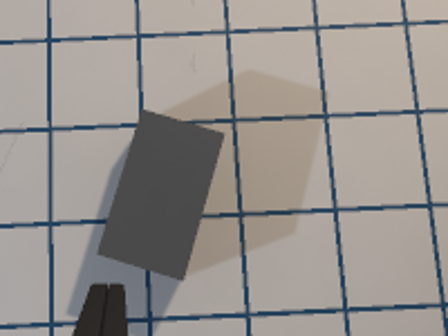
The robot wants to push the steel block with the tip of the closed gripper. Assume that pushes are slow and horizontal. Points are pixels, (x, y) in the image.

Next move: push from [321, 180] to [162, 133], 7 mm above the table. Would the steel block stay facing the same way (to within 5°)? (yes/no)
no

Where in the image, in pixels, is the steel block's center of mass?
[162, 195]
